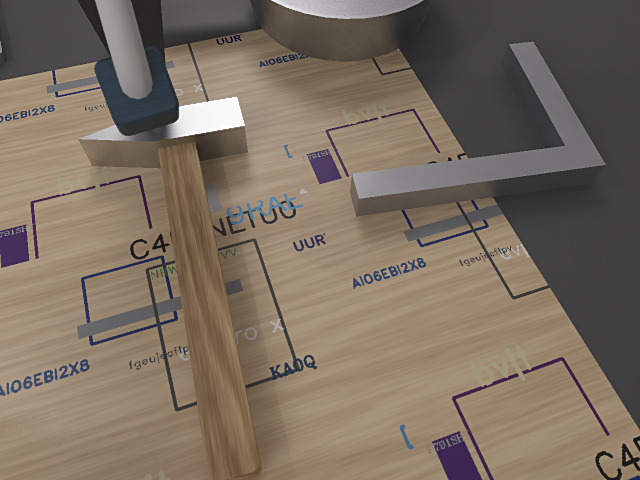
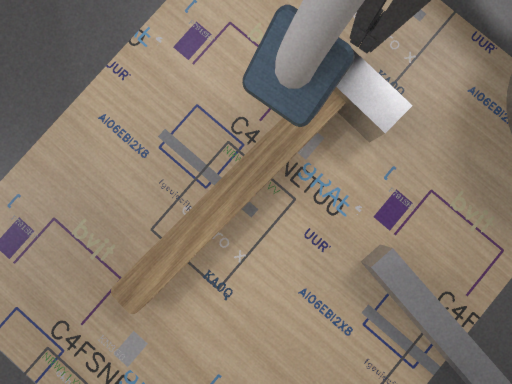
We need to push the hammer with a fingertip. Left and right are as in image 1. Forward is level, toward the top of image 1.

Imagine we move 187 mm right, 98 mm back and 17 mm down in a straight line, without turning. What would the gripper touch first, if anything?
The hammer
